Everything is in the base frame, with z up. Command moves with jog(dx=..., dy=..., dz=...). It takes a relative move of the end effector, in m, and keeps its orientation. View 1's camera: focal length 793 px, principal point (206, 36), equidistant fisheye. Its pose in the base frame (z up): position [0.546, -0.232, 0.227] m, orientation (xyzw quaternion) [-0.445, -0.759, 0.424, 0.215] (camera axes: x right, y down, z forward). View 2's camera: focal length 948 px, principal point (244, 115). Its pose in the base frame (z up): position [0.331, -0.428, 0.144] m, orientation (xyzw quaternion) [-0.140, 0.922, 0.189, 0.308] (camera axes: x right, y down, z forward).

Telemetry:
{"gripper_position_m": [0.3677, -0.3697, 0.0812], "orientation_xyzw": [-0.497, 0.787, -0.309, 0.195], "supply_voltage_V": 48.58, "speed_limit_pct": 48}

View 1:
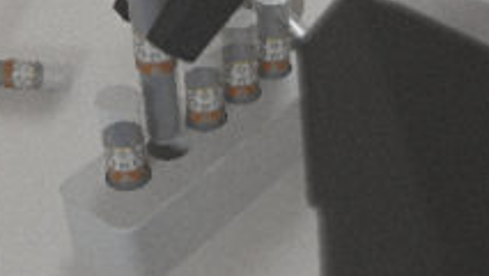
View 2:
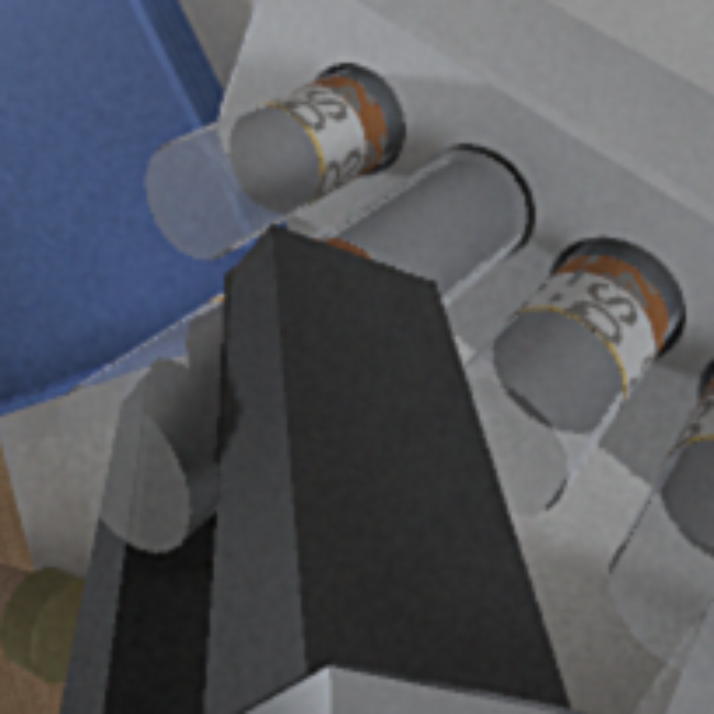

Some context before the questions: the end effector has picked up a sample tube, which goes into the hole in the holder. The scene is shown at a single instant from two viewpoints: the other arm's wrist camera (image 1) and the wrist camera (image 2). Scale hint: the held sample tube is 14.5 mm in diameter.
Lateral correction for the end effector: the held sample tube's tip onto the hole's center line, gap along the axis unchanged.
jog(dx=0.0014, dy=0.0025, dz=0.0000)
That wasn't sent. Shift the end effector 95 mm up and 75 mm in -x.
jog(dx=-0.0750, dy=0.0000, dz=0.0950)
